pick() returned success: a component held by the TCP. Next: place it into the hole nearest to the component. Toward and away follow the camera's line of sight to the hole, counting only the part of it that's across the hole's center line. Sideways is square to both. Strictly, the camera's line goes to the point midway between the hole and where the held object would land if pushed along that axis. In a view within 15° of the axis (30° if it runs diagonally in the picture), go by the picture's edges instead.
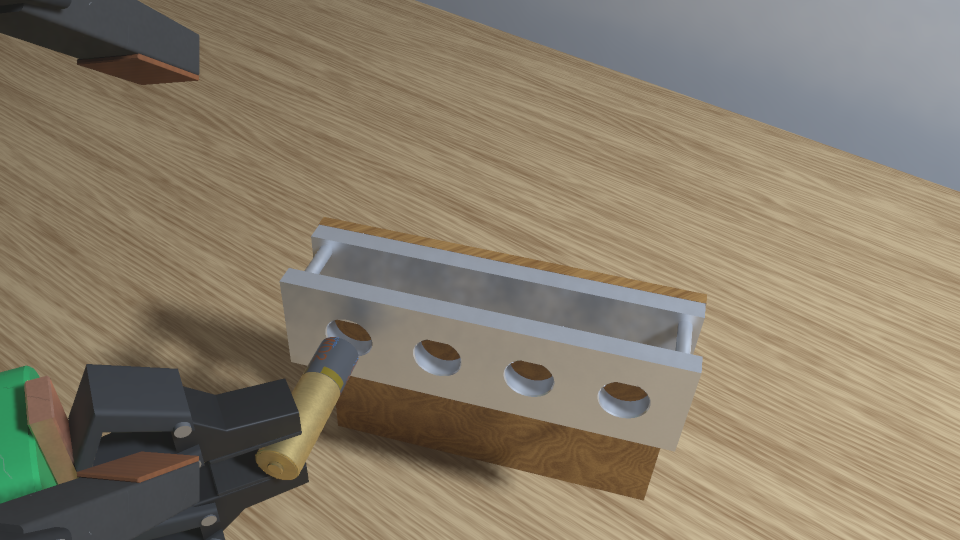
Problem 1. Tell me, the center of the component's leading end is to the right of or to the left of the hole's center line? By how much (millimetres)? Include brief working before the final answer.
Tip at (339, 351), hole at (348, 338)
Gap along the axis ≈ 8.0 mm
Pushed straight in, it lands at (348, 335)
Its miss has a component of 1.4 px to the left
Scale that way ≈ 2.82 px/mm
Offset = 1.4 / 2.82 = 0.5 mm
Answer: left, 0.5 mm
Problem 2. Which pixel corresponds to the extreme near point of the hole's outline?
(356, 324)
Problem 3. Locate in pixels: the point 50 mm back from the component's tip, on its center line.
(276, 466)
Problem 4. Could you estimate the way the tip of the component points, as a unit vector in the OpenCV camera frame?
[0.24, -0.61, 0.75]
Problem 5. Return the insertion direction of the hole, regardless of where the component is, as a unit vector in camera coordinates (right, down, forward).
[0.24, -0.61, 0.75]
